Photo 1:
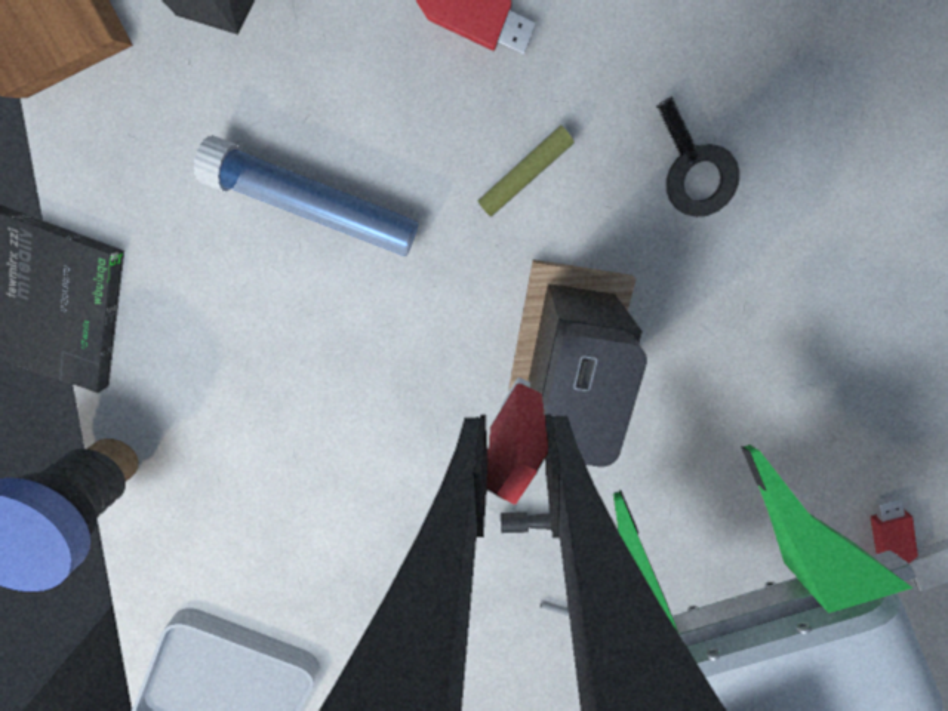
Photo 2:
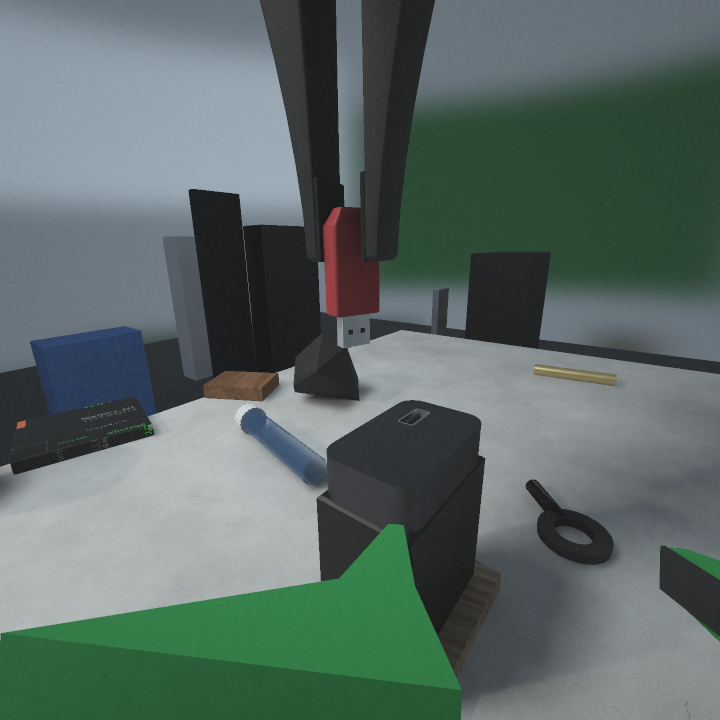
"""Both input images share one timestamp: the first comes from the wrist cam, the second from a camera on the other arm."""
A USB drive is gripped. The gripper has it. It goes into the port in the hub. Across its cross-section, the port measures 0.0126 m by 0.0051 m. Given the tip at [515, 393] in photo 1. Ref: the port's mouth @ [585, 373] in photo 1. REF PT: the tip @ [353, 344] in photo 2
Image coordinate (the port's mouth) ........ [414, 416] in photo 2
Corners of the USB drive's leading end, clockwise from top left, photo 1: [518, 376], [530, 382], [512, 411], [500, 405]
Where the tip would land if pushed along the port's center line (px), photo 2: [354, 400]
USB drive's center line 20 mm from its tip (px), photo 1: [515, 424]
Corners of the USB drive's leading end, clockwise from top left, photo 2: [337, 346], [363, 341], [370, 343], [343, 348]
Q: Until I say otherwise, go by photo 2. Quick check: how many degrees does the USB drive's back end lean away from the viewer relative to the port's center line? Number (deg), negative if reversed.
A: 1
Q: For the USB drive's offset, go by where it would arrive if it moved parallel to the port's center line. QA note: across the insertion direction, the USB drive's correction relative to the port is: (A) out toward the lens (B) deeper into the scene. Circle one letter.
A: A
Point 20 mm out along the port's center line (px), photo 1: [594, 398]
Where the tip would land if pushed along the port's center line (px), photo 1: [514, 366]
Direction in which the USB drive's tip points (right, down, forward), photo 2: [0.02, 0.96, 0.28]
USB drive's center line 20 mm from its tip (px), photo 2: [352, 291]
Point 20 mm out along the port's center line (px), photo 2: [416, 363]
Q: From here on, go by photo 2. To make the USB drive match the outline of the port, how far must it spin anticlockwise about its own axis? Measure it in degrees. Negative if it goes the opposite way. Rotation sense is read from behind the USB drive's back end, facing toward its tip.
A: 19
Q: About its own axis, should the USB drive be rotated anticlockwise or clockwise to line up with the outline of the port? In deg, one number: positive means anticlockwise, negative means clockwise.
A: 19
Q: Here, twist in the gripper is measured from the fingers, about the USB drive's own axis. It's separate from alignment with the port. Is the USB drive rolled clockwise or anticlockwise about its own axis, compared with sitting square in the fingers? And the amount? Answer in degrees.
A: 30° clockwise
